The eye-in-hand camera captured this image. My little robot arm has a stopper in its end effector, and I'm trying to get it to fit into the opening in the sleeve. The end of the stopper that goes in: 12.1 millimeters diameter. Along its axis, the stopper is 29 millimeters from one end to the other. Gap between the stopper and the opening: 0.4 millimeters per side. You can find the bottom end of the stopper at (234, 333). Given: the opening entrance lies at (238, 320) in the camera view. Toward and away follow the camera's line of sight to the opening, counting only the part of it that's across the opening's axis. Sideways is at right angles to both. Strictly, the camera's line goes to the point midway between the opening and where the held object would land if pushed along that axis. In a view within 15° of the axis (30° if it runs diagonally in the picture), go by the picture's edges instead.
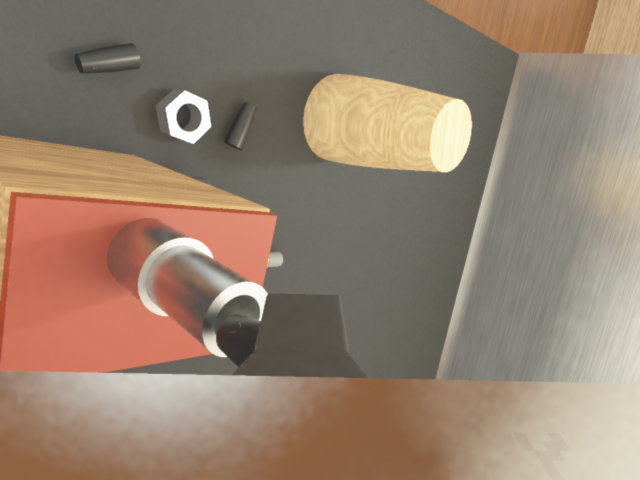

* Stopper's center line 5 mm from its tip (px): (246, 341)
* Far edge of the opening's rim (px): (253, 331)
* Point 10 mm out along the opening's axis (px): (263, 337)
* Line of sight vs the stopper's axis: 39°
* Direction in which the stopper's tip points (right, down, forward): [-0.67, -0.18, 0.72]
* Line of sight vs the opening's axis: 43°
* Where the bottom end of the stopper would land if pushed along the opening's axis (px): (223, 326)

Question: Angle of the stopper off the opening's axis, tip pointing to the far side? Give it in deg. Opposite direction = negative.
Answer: +5

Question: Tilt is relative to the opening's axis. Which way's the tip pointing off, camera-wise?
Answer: Away from the camera.

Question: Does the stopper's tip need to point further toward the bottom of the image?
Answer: No

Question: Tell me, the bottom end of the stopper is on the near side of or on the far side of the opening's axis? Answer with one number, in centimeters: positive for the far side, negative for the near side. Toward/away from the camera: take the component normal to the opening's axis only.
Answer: -0.24
